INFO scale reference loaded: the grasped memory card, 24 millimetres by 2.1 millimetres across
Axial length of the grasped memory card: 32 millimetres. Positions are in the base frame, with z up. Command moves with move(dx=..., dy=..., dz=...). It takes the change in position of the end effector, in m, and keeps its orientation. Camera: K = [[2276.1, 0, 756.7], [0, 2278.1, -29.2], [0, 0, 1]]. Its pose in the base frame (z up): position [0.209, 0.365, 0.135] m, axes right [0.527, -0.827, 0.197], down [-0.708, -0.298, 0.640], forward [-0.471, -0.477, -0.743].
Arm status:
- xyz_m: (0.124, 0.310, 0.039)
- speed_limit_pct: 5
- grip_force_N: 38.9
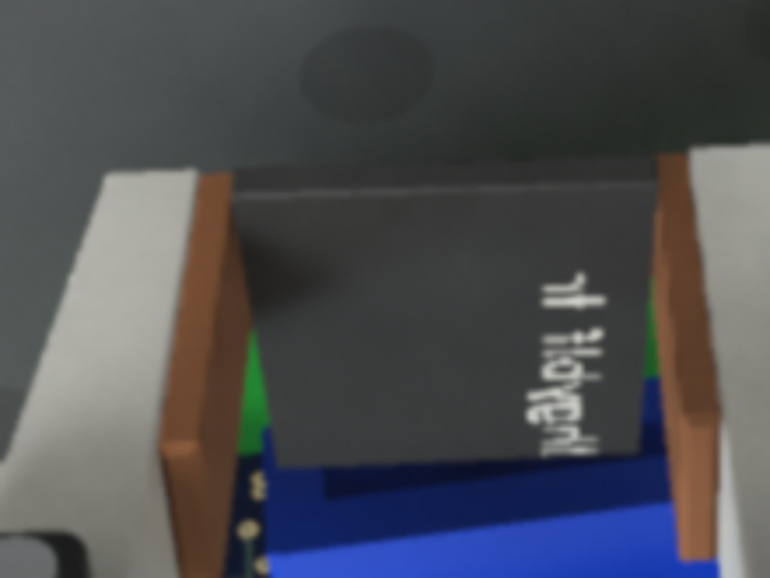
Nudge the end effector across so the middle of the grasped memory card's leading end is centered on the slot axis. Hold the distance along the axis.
move(dx=0.002, dy=-0.003, dz=-0.001)
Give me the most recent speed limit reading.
5%
